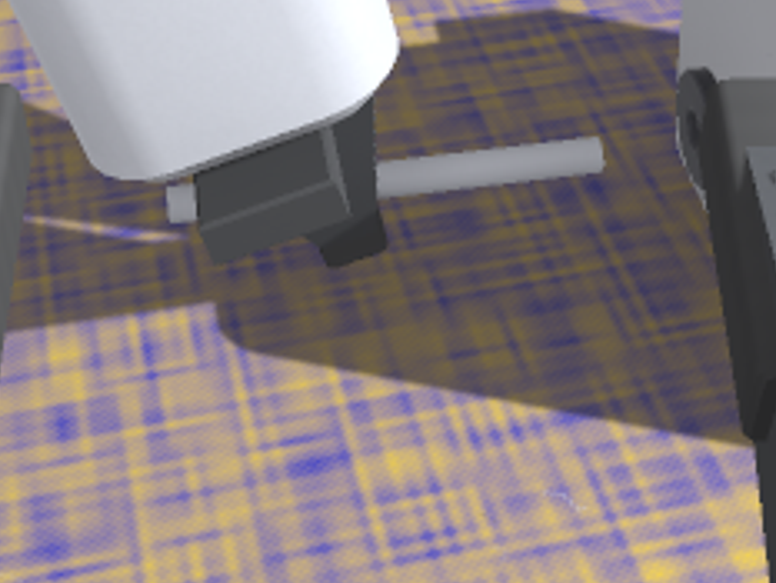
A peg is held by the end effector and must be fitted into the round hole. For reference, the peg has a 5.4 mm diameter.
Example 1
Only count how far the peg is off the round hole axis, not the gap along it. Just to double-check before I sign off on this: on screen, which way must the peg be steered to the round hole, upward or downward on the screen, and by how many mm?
Upward, 2.1 mm
